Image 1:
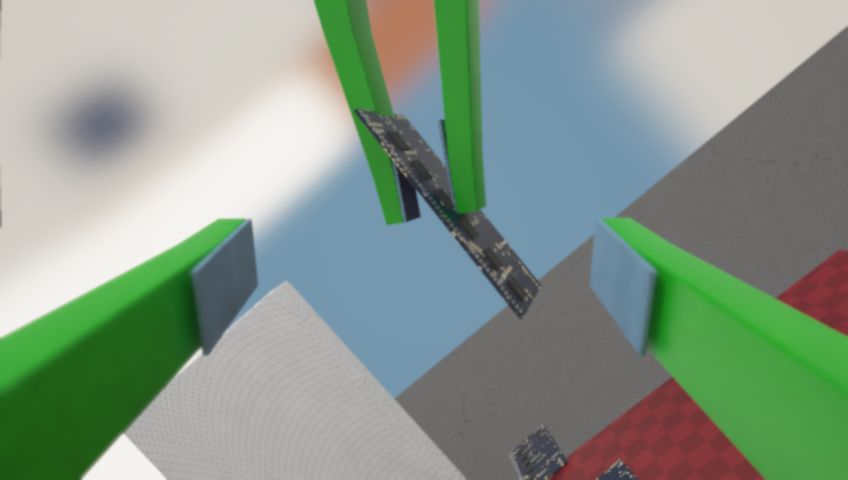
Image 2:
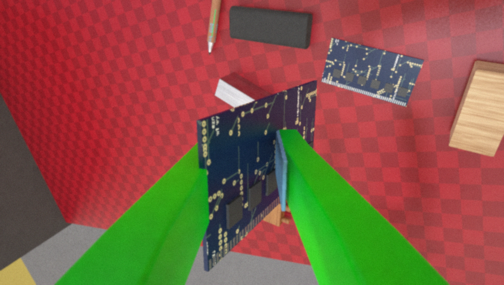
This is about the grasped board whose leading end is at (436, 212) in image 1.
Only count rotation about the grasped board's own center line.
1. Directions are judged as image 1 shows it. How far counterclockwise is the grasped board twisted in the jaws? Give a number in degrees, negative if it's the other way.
29.8
